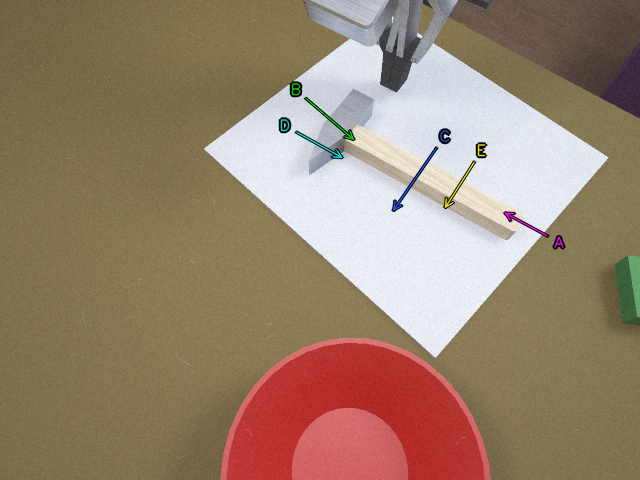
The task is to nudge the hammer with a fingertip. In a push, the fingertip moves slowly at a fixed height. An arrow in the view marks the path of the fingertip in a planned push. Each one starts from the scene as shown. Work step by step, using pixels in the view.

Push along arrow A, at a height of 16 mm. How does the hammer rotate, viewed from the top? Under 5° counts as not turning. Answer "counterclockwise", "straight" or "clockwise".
Center of mass: [351, 133]
Path: [547, 235] to [505, 213]
The line of the push goes through the center of mass.
That leaves almost no lever to turn it.
Answer: straight

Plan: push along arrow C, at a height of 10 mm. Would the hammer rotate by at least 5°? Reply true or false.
Center of mass: [351, 133]
Path: [436, 148] to [393, 209]
Looking along the push, its line passes 75 mm left of the center of mass.
Pushing on the left turns it clockwise.
Answer: true

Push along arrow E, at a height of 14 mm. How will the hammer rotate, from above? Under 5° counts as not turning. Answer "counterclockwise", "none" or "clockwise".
Center of mass: [351, 133]
Path: [474, 162] to [445, 207]
Looking along the push, its line passes 112 mm left of the center of mass.
Pushing on the left turns it clockwise.
Answer: clockwise
